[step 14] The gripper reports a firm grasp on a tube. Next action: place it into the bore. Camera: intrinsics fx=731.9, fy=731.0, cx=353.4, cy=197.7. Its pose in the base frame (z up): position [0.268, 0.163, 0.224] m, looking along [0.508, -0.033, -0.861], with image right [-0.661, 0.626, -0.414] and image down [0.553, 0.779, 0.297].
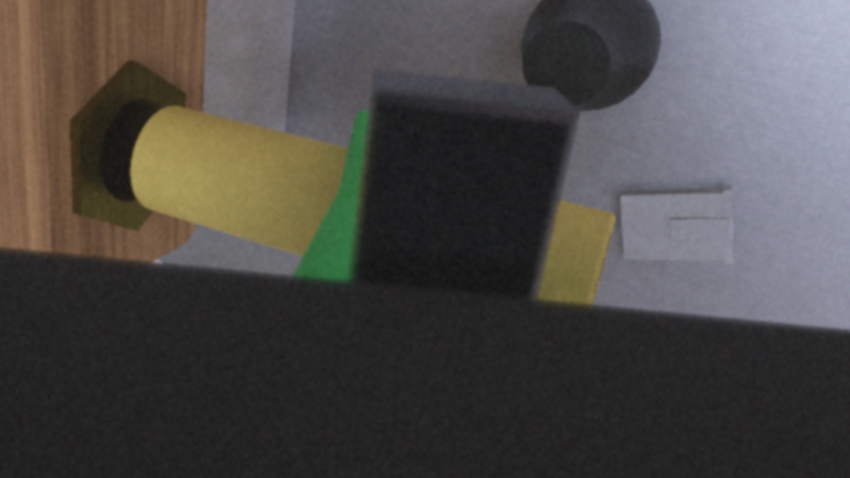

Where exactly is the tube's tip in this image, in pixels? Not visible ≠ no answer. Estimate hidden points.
[166, 158]
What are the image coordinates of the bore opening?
[137, 150]
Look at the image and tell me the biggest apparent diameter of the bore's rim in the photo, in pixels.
106 px
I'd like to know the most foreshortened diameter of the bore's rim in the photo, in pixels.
67 px
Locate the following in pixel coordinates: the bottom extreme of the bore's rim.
[123, 201]
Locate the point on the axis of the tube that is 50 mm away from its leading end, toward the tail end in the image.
[395, 222]
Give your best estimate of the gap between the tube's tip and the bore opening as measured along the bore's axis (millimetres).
7.3 mm
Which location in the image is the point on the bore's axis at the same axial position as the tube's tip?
[166, 158]
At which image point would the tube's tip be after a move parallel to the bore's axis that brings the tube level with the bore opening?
[137, 150]
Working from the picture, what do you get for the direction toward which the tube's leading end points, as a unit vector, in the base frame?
[0.64, -0.77, 0.00]
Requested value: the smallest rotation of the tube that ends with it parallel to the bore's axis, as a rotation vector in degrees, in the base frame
[0, 0, 0]
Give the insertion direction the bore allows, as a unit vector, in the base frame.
[0.64, -0.77, 0.00]
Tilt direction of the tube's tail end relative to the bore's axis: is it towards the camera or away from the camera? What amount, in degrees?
0 degrees
